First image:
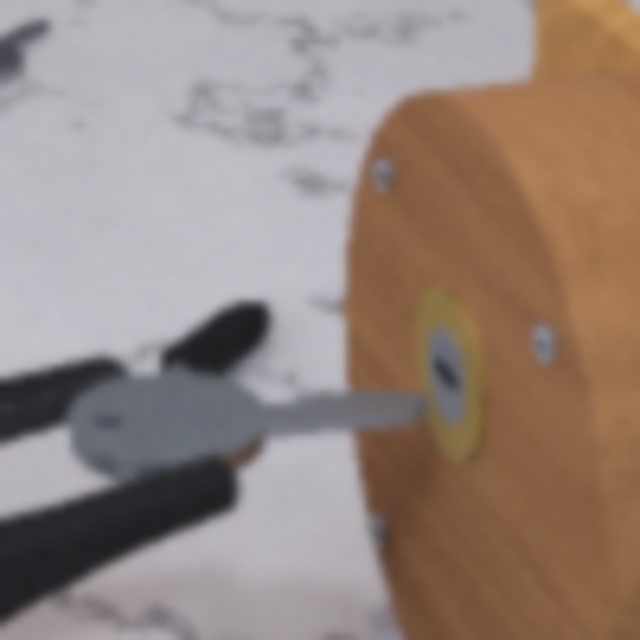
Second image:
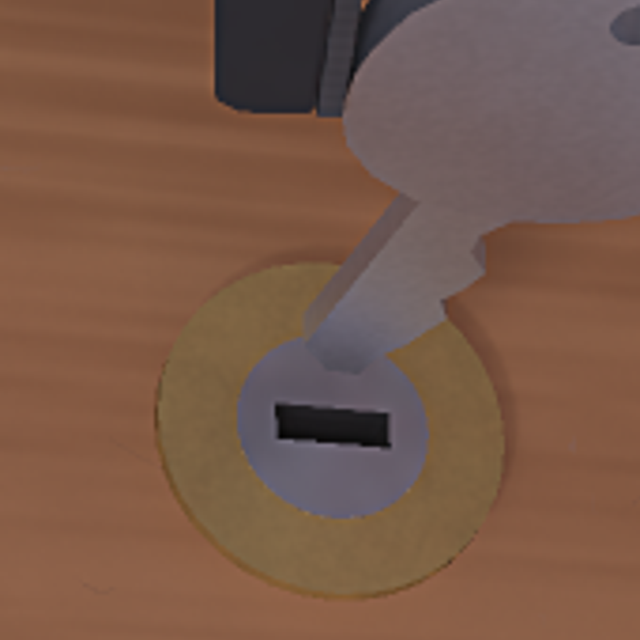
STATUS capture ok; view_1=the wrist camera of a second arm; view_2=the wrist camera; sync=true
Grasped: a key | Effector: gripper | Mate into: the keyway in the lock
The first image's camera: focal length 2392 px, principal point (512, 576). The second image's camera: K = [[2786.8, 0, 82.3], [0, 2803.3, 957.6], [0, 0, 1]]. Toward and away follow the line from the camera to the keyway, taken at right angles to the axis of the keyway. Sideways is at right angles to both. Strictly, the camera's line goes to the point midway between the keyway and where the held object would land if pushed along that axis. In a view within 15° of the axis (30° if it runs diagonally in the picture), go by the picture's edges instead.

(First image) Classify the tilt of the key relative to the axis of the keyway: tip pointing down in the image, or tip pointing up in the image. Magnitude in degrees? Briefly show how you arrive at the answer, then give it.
Tip at (425, 402)
50 mm back along its center line: (70, 436)
If it were straight, that would be at (78, 456)
The difference has a component of 20.7 px up in the image
At about 7.4 px/mm, that's 20.7 / 7.4 = 2.8 mm
Its tail end leans asin(2.8 / 50) = 3° that way, so its tip points down in the image
So: 3 degrees down

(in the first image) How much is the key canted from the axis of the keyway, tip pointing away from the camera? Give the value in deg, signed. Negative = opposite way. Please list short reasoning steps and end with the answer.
If it were straight, the key would be seen about 71° from end-on
It's seen about 77° from end-on
Its tail end leans 77 - 71 = 6° away from the camera, so its tip points towards the camera
So: -6

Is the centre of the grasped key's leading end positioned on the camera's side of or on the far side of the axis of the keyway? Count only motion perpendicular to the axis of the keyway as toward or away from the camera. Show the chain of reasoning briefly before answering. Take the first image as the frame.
The first image: tip at (425, 402), keyway at (447, 375)
The second image: tip at (341, 356), keyway at (333, 426)
Let g be the gap along the axis, d the offset away from the first image's camera, and s the offset downward in the first image
s ≈ 3.3 mm
In the first image it looks 3.6 mm out along the axis: 0.94 g + 0.34 d = 3.6
In the second image it looks 4.3 mm out along the axis: 0.49 g + 0.74 d + 0.47 s = 4.3
Solving: g = 3.3 mm, d = 1.6 mm
So: Far side
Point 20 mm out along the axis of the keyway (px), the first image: (312, 395)
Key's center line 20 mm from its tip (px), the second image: (460, 217)
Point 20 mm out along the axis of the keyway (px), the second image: (414, 290)
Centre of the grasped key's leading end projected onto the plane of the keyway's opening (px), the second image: (329, 377)
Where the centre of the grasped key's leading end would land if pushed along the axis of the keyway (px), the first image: (447, 399)
